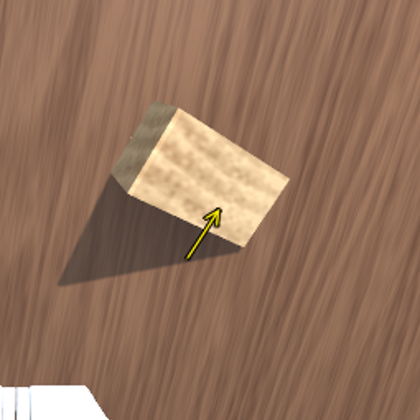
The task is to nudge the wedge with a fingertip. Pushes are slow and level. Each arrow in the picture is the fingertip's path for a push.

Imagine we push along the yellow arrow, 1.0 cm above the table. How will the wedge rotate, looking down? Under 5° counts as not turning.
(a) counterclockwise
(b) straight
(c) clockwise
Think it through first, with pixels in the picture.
The push goes from (187, 258) to (218, 210).
In the picture, it goes mostly up.
The center of mass is at (188, 170). Projected to the push's height, it's at (185, 167).
The push's line passes right of the center of mass.
Pushing up, right of the center of mass, turns it counterclockwise.
Answer: a
